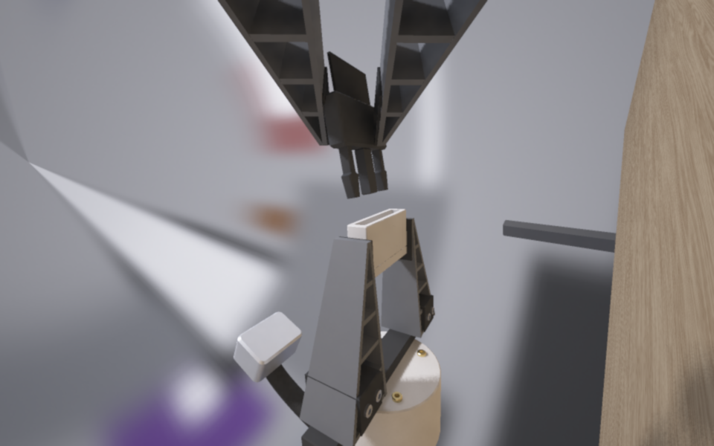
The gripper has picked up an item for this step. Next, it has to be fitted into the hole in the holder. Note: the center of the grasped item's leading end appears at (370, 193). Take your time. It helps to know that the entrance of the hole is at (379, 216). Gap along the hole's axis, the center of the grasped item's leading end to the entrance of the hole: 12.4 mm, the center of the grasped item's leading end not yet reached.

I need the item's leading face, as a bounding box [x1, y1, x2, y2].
[346, 189, 388, 199]
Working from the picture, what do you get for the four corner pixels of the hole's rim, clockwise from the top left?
(353, 224), (391, 209), (401, 209), (364, 225)
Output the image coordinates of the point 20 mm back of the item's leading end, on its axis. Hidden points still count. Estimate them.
(362, 146)
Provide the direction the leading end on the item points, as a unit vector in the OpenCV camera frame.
[0.17, 0.98, 0.13]
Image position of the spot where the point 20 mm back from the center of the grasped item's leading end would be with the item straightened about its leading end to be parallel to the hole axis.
(368, 145)
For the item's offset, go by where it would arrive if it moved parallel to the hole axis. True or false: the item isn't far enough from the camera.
True
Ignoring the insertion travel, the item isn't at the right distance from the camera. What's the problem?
It's too close to the camera.
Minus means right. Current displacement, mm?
4 mm
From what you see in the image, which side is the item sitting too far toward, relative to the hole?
The left
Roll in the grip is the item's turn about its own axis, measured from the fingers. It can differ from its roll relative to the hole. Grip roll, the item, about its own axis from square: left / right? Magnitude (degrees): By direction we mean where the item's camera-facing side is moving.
Left, 28.7°
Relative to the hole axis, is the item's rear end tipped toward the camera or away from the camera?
Away
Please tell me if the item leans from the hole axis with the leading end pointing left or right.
Right
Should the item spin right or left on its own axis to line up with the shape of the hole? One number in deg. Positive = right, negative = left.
-4.7
